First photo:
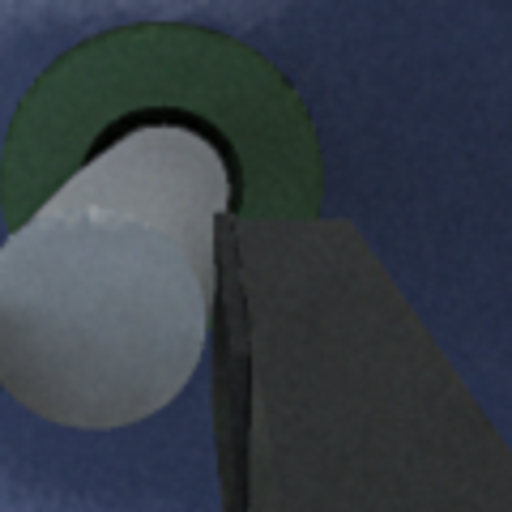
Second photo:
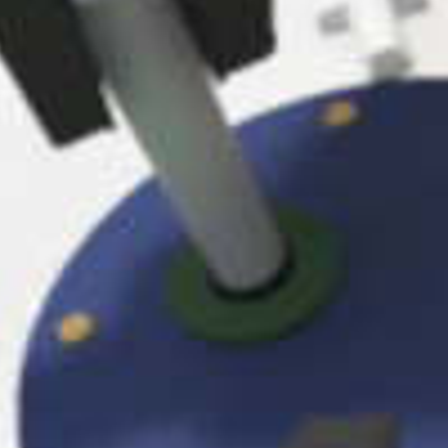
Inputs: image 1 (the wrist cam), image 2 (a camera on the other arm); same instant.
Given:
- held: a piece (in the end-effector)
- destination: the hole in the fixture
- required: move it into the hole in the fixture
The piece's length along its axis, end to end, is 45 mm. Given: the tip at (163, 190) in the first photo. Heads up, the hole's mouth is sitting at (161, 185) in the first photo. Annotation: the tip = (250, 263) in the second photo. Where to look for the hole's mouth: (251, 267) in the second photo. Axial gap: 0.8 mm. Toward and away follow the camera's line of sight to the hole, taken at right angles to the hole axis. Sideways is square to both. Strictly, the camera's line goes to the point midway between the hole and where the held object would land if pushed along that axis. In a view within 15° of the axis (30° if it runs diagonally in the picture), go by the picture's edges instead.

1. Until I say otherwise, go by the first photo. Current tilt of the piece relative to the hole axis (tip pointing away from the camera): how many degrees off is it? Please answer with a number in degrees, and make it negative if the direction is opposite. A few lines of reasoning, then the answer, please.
Tip at (163, 190)
30 mm back along its center line: (120, 266)
If it were straight, that would be at (154, 331)
The difference has a component of 60.8 px towards the camera
At about 15.96 px/mm, that's 60.8 / 15.96 = 3.8 mm
Its back end leans asin(3.8 / 30) = 7° that way, so its tip points away from the camera
So: 7

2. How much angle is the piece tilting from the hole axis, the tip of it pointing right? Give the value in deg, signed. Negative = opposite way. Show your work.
Tip at (163, 190)
30 mm back along its center line: (120, 266)
If it were straight, that would be at (154, 331)
The difference has a component of 37.3 px left
At about 17.07 px/mm, that's 37.3 / 17.07 = 2.2 mm
Its back end leans asin(2.2 / 30) = 4° that way, so its tip points right
So: 4
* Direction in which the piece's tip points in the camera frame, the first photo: [0.11, 0.06, 0.99]
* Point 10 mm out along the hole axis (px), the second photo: (229, 213)
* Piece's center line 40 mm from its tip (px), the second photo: (123, 11)
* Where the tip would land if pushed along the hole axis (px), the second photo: (252, 267)
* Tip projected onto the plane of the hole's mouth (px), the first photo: (163, 187)
